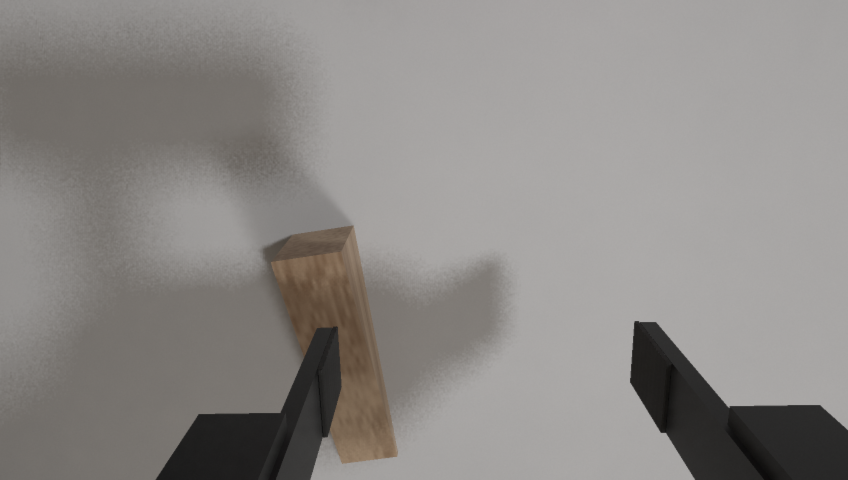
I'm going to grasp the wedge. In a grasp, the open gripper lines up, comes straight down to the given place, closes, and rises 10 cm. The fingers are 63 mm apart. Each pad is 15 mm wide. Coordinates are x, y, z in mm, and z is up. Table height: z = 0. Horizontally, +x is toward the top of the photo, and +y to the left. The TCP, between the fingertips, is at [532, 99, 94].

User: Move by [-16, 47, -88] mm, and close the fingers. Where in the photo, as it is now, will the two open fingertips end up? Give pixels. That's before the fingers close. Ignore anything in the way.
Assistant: [246, 285] and [422, 282]

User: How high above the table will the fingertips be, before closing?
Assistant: 7 mm

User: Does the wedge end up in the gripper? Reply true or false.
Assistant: true
